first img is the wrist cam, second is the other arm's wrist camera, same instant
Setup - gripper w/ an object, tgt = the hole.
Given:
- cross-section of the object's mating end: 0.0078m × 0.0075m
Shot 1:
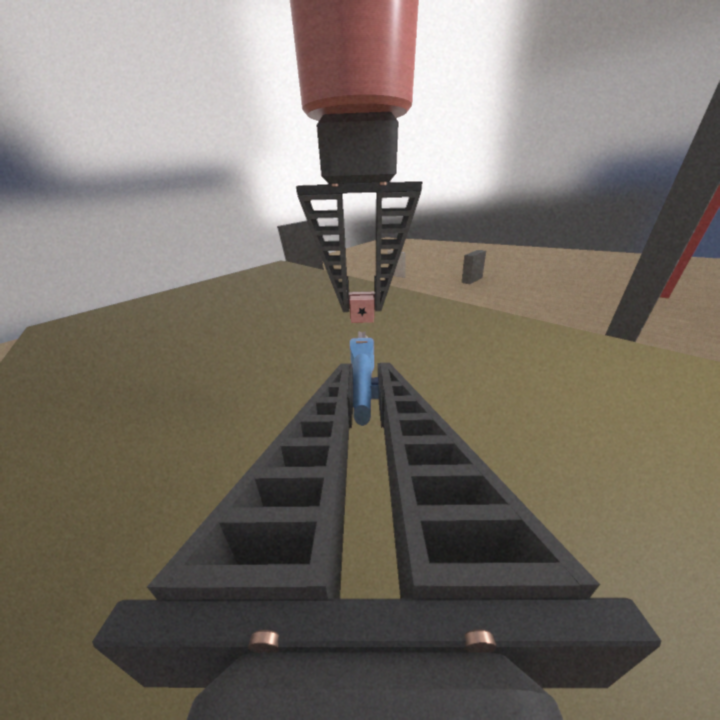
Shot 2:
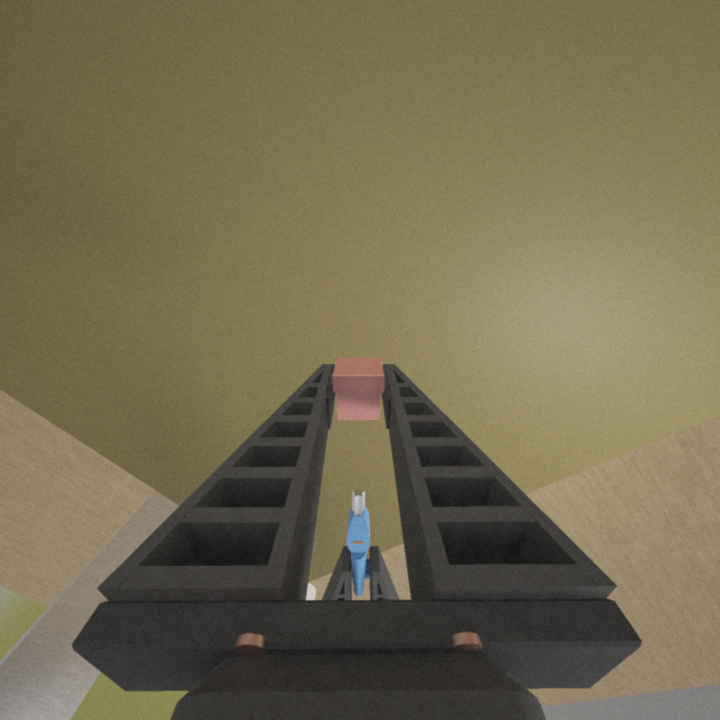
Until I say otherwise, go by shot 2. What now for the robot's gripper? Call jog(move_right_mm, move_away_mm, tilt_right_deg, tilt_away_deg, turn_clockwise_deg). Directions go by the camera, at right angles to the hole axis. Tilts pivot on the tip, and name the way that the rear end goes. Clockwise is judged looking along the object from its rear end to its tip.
jog(0.0, 0.0, 0, 0, 0)
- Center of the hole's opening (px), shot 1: (362, 311)
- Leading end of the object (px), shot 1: (362, 335)
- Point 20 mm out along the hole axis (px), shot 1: (362, 318)
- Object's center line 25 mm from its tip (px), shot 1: (362, 350)
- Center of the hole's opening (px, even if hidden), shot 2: (358, 409)
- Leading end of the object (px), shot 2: (358, 492)
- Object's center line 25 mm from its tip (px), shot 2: (358, 523)
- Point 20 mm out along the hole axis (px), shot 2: (358, 441)
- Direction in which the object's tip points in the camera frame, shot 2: [0.00, -0.94, -0.34]
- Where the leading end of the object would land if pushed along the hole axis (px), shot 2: (358, 409)
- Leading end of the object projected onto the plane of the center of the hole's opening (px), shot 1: (362, 311)
